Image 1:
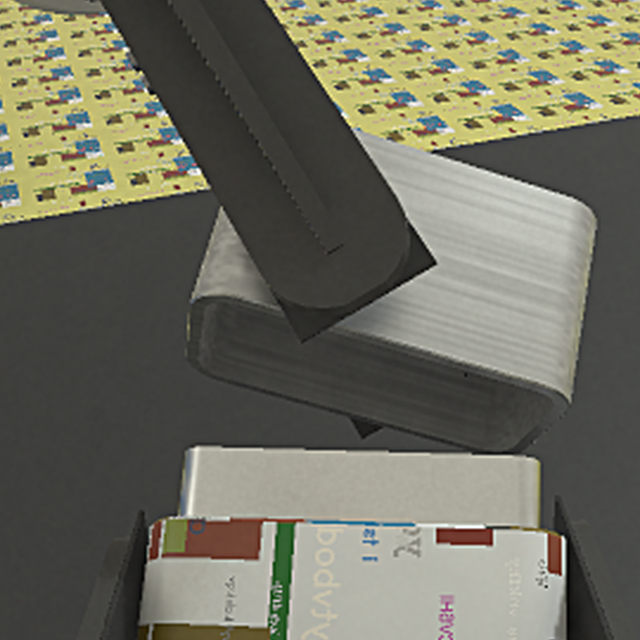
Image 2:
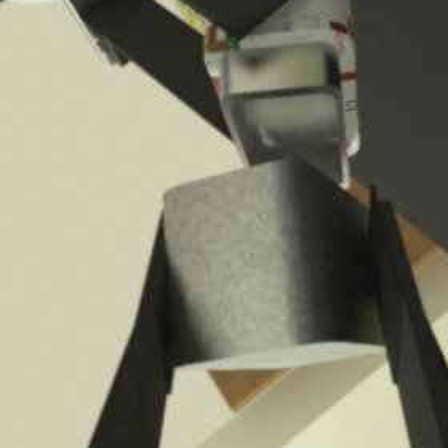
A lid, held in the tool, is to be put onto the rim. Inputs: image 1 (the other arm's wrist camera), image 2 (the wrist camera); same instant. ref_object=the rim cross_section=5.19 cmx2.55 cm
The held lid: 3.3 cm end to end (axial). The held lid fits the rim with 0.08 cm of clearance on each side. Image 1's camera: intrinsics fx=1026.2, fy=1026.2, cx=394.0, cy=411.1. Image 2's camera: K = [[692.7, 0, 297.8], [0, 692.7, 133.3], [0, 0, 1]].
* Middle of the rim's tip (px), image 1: (366, 475)
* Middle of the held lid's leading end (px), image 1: (370, 383)
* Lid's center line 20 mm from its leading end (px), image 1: (395, 274)
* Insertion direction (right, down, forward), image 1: [-0.05, 0.94, -0.33]
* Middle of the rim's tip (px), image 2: (292, 149)
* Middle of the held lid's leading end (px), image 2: (279, 205)
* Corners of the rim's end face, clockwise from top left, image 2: (216, 94), (341, 83), (350, 190), (255, 198)
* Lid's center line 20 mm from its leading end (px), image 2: (291, 294)
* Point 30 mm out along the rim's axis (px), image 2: (297, 273)
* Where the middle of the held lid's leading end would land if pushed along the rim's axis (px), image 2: (277, 150)
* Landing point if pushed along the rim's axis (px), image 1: (365, 469)
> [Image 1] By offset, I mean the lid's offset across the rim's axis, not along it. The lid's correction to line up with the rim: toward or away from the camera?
Away
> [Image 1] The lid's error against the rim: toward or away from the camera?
Toward
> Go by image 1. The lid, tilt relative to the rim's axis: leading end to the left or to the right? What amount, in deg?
9 degrees left
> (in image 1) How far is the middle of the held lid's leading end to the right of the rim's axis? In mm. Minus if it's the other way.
0
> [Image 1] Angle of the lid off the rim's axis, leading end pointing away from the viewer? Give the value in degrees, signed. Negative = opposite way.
-4
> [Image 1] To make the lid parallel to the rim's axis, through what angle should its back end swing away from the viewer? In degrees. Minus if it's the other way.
-4
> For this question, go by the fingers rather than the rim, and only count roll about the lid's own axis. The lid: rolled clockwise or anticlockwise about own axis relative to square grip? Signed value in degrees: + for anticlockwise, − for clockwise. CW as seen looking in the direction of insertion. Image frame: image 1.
22
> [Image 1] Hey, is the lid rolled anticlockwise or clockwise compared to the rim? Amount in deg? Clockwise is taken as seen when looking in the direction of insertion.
16 degrees anticlockwise
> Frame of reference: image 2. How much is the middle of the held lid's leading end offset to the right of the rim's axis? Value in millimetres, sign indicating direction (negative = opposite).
-3
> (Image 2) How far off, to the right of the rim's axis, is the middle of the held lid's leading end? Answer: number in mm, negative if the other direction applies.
-3
